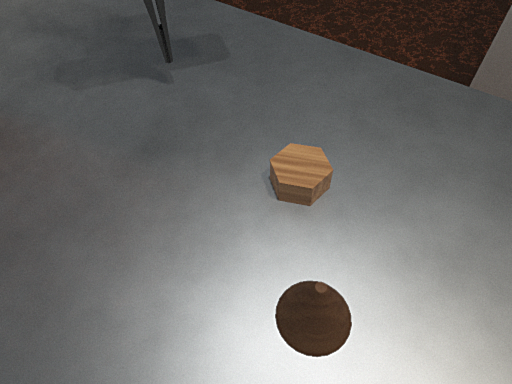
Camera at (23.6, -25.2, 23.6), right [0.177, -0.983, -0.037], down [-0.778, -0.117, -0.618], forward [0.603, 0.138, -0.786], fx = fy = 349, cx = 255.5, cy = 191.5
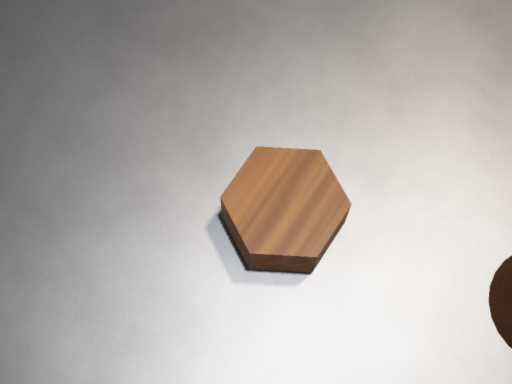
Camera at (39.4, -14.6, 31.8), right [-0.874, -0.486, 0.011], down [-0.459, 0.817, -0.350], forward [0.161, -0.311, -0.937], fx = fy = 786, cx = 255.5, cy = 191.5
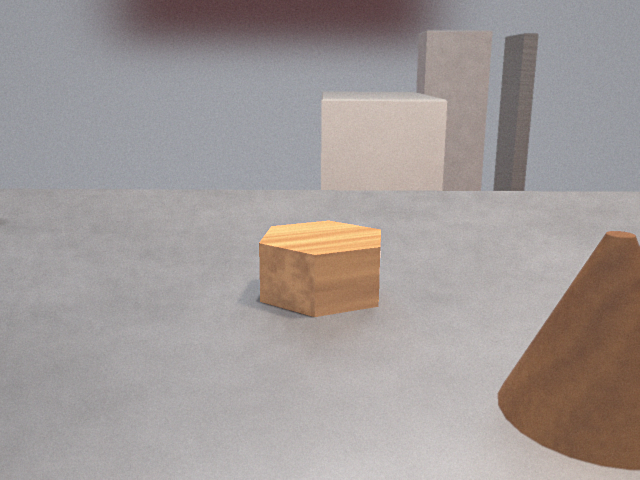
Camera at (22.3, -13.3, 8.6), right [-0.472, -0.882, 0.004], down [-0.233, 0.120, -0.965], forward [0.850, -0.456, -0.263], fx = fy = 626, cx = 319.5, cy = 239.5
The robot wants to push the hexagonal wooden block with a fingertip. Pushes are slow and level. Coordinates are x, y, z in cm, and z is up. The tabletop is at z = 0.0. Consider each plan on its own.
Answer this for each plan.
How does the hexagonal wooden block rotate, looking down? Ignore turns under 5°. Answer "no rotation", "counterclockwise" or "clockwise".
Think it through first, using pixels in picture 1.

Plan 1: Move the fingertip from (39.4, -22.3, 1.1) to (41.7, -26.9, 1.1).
Center of mass: (300, 174)
Path: (265, 207) to (326, 192)
Looking along the push, its line passes 2.4 cm right of the center of mass.
Pushing on the right turns it counterclockwise.
Answer: counterclockwise

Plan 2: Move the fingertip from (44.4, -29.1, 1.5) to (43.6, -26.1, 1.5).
Center of mass: (300, 174)
Path: (355, 166) to (317, 169)
The line of the push goes through the center of mass.
That leaves almost no lever to turn it.
Answer: no rotation

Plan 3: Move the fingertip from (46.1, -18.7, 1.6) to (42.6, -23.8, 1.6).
Center of mass: (300, 174)
Path: (237, 140) to (289, 175)
Looking along the push, its line passes 0.9 cm right of the center of mass.
Pushing on the right turns it counterclockwise.
Answer: counterclockwise

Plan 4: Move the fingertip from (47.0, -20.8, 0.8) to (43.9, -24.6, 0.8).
Center of mass: (300, 174)
Path: (262, 141) to (300, 170)
Looking along the push, its line passes 0.5 cm left of the center of mass.
Pushing on the left turns it clockwise.
Answer: clockwise

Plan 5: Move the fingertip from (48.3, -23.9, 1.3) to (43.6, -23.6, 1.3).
Center of mass: (300, 174)
Path: (298, 131) to (288, 168)
Looking along the push, its line passes 1.1 cm right of the center of mass.
Pushing on the right turns it counterclockwise.
Answer: counterclockwise

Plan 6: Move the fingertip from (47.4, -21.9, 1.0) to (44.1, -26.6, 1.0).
Center of mass: (300, 174)
Path: (274, 138) to (324, 169)
Looking along the push, its line passes 1.9 cm left of the center of mass.
Pushing on the left turns it clockwise.
Answer: clockwise

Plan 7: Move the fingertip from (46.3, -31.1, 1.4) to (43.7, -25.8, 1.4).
Center of mass: (300, 174)
Path: (378, 153) to (315, 169)
The line of the push goes through the center of mass.
That leaves almost no lever to turn it.
Answer: no rotation

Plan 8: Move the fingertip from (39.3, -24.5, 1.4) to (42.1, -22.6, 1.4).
Center of mass: (300, 174)
Path: (293, 208) to (274, 179)
Looking along the push, its line passes 2.3 cm left of the center of mass.
Pushing on the left turns it clockwise.
Answer: clockwise
